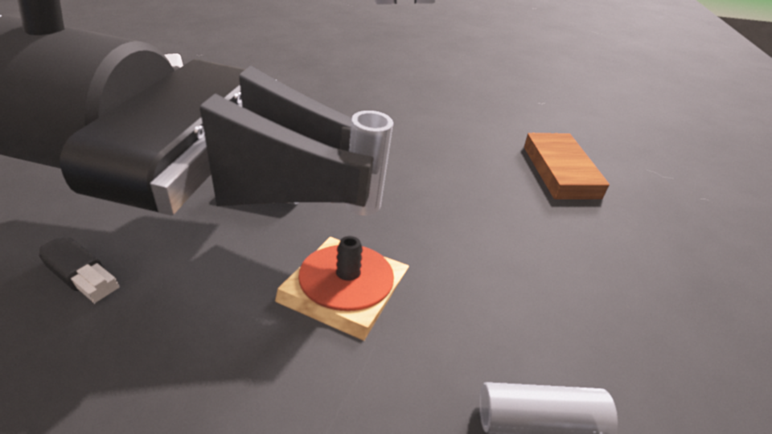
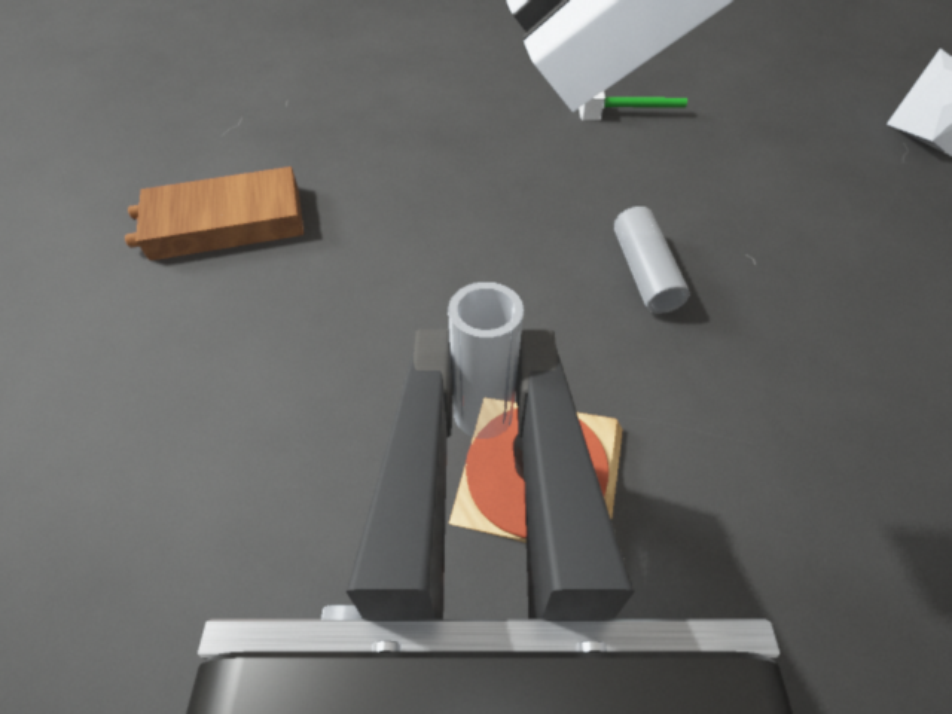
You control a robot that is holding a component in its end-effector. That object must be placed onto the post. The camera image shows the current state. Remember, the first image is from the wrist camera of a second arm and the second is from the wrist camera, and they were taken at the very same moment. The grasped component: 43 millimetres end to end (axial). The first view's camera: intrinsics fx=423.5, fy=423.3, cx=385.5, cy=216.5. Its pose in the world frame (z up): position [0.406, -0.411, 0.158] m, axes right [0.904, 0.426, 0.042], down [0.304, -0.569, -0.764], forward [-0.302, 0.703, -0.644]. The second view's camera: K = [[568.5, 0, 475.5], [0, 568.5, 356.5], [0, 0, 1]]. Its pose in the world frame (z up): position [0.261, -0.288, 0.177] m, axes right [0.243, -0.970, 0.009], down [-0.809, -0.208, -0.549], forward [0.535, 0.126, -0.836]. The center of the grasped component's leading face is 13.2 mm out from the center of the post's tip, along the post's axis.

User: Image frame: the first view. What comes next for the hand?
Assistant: Swing the component's tail end 7° away from the camera, pivoting on its leading end. Move the component 0.005 m left and 0.012 m toward the camera. Then push it straight on.

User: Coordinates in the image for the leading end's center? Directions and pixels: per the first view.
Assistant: (362, 204)

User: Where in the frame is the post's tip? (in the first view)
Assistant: (350, 242)

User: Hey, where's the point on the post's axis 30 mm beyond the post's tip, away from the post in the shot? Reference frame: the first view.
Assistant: (353, 185)

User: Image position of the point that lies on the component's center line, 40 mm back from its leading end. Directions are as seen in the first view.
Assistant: (371, 128)

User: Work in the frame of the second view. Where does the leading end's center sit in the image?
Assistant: (483, 413)

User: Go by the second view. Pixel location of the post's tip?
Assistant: (532, 439)

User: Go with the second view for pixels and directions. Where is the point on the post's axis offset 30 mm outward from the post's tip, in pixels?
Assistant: (528, 385)

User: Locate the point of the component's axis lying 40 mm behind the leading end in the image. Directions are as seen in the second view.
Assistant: (485, 318)

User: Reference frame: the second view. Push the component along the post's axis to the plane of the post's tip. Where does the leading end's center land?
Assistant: (488, 435)

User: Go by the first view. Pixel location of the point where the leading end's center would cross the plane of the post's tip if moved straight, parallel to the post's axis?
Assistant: (361, 227)
